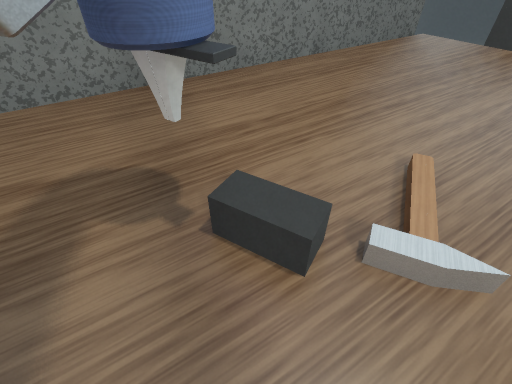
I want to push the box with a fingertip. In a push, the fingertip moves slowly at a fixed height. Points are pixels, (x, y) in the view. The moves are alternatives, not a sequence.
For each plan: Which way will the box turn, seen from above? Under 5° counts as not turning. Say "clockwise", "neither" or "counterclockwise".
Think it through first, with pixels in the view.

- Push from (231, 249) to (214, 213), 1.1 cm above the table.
Center of mass: (268, 219)
Looking along the push, its line passes 4.0 cm left of the center of mass.
Pushing on the left turns it clockwise.
Answer: clockwise

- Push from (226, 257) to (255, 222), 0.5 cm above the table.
Center of mass: (268, 219)
Looking along the push, its line passes 1.7 cm left of the center of mass.
Pushing on the left turns it clockwise.
Answer: clockwise

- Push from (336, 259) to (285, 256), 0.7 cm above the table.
Center of mass: (268, 219)
Looking along the push, its line passes 2.8 cm left of the center of mass.
Pushing on the left turns it clockwise.
Answer: clockwise
